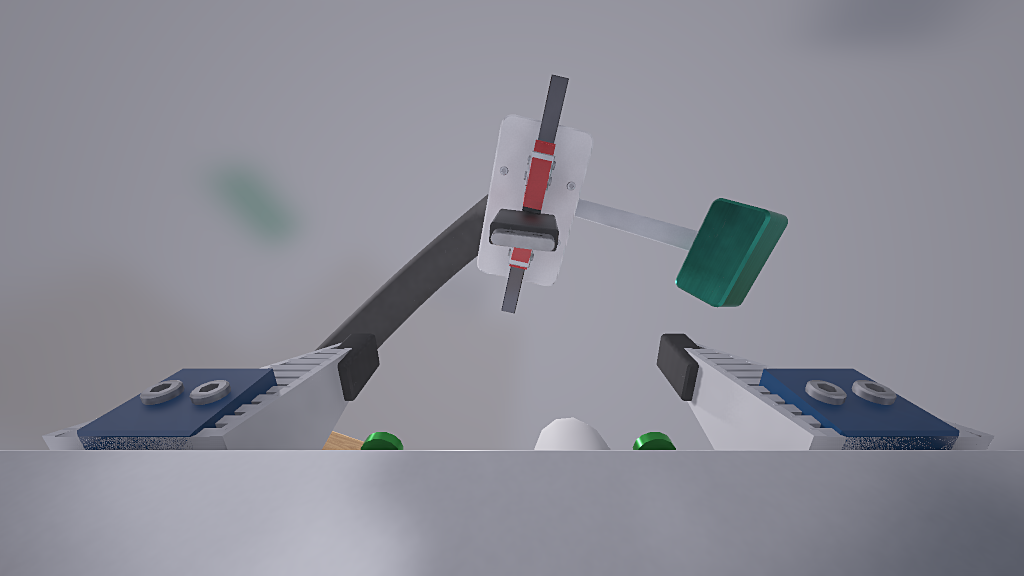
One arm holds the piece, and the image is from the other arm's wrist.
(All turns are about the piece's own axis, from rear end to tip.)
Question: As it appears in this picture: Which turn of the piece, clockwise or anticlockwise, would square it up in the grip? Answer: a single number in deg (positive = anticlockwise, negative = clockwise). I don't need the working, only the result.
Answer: -6
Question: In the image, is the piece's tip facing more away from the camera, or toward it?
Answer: toward
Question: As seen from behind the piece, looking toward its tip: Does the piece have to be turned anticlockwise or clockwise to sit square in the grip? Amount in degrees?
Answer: 6° anticlockwise
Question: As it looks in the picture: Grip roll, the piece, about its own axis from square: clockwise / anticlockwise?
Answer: anticlockwise
